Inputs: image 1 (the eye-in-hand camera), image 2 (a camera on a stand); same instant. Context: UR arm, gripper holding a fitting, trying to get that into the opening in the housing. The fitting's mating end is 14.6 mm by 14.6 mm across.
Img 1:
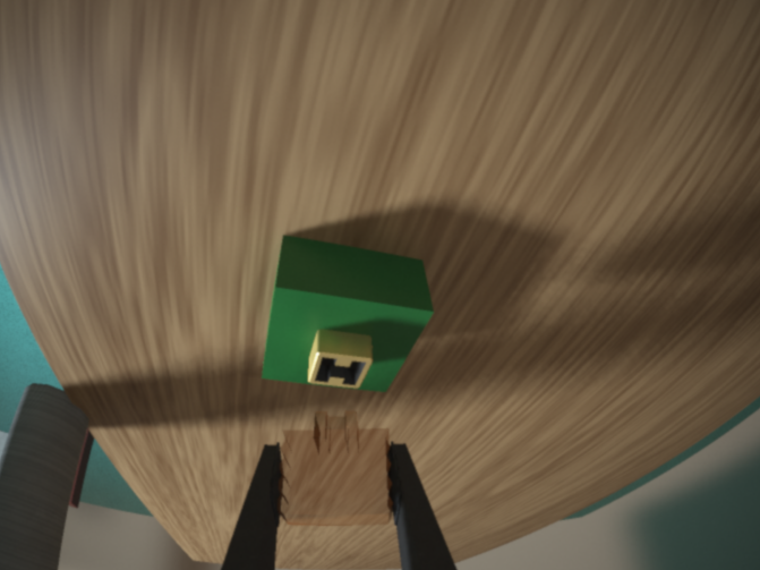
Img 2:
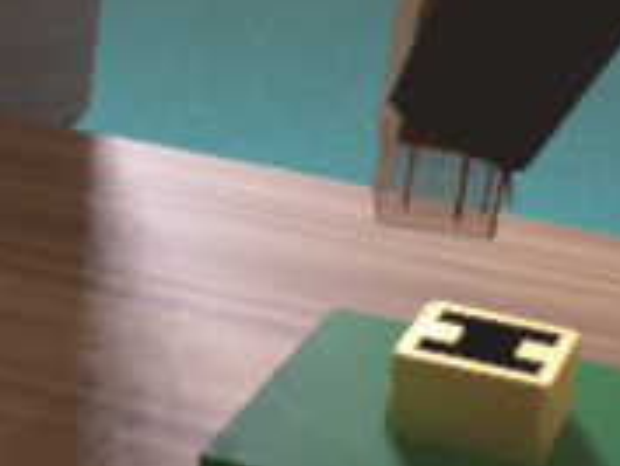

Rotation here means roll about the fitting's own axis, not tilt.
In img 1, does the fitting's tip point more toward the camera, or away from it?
away

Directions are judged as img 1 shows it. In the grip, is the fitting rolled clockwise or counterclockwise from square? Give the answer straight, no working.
counterclockwise

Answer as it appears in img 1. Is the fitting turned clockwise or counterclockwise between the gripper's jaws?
counterclockwise

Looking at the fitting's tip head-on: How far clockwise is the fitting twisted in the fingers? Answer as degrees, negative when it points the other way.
6

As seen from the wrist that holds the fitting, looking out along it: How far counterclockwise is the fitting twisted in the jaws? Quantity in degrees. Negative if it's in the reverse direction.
6
